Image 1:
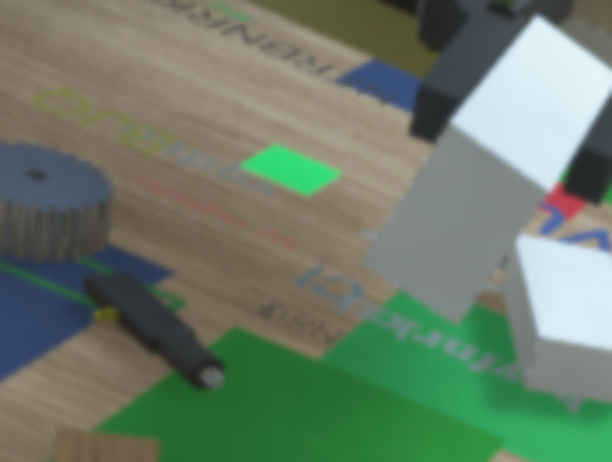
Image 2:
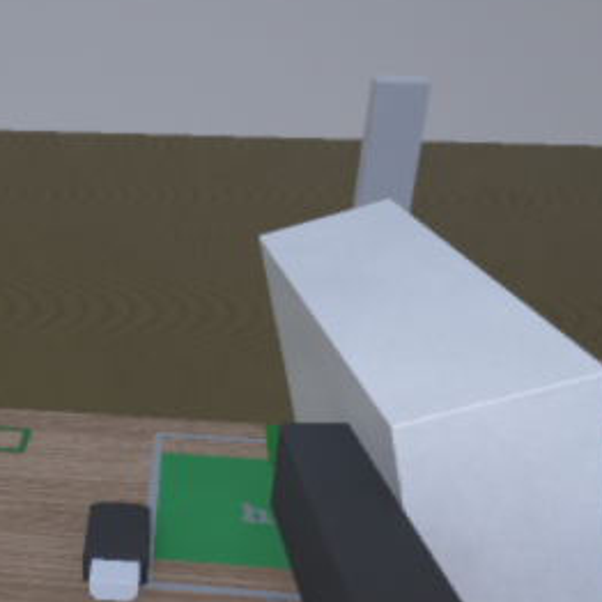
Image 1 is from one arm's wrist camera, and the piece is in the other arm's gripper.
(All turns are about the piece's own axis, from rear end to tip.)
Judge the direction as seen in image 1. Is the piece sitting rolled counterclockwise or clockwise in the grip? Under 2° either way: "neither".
clockwise

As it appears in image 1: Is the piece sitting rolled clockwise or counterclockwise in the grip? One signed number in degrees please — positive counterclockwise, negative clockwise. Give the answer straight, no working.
-17

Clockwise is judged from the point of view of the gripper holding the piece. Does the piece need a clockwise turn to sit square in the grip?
yes

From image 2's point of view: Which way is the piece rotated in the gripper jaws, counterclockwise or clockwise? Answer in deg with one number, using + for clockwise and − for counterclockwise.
-17
